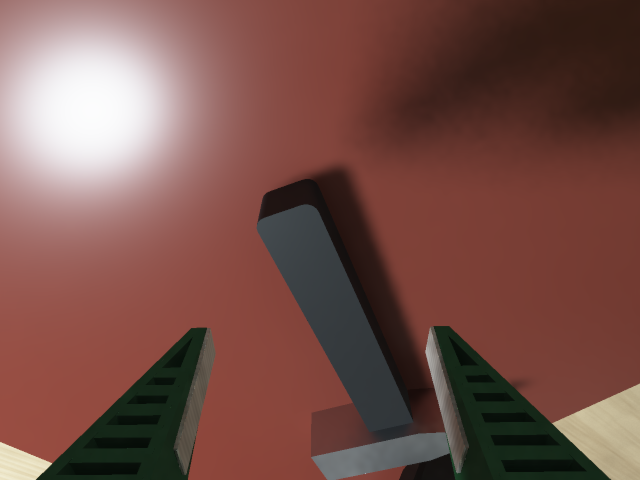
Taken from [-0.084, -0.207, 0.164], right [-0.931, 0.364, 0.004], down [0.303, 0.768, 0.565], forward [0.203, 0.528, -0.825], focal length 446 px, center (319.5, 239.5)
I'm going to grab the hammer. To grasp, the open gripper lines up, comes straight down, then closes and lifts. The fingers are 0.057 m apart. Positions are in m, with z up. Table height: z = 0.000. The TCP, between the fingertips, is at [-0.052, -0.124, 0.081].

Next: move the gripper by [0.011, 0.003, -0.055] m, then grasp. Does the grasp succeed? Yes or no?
No

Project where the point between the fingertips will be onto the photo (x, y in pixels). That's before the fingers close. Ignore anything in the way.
[295, 241]

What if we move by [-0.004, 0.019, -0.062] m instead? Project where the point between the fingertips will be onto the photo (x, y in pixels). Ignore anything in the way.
[347, 251]

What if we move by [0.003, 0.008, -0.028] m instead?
[318, 294]
